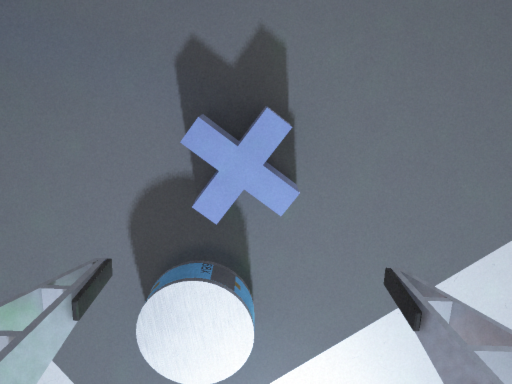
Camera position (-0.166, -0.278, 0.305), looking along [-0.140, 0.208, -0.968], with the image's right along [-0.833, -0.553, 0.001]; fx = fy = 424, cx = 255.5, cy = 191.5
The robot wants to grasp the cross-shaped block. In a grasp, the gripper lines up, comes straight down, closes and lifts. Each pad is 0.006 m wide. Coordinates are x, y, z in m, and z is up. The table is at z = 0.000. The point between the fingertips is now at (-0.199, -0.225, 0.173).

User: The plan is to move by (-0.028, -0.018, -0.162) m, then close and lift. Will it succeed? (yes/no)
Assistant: no
